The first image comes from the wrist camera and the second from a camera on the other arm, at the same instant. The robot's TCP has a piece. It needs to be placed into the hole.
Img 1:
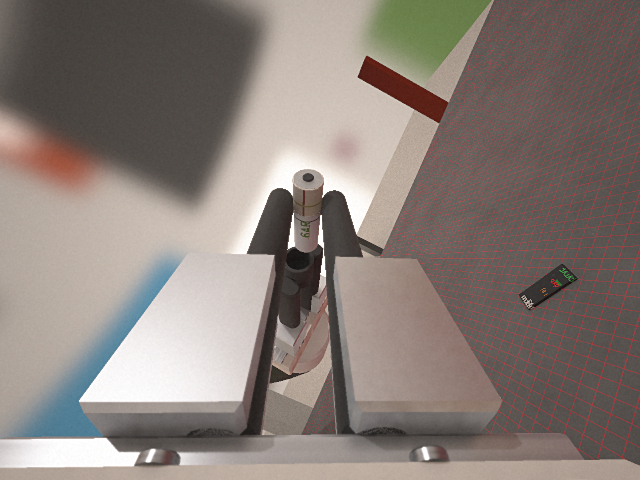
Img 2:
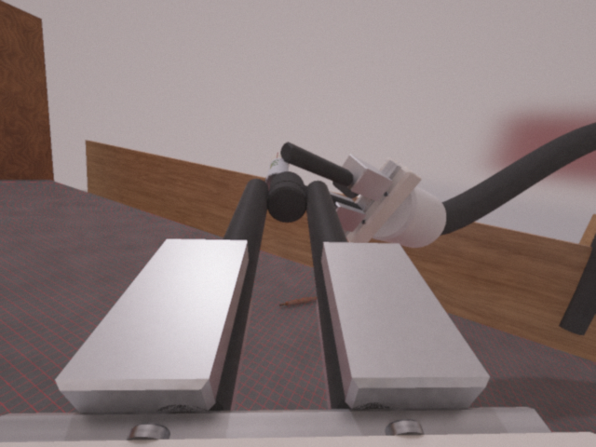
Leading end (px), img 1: [306, 242]
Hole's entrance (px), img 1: [298, 258]
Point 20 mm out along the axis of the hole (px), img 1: [298, 240]
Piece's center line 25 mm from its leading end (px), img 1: [307, 215]
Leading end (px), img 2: [276, 183]
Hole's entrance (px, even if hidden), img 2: [287, 187]
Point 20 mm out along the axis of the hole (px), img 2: [287, 176]
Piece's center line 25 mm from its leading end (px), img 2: [278, 171]
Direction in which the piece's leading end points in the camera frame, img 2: [0.03, 0.51, -0.86]
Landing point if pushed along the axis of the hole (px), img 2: [276, 190]
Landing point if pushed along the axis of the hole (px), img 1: [305, 252]
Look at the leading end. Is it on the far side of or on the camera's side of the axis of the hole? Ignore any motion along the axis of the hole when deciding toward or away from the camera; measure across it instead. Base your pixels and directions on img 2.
Far side
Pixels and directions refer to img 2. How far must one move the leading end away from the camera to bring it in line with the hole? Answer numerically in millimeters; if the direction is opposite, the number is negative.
-2.2
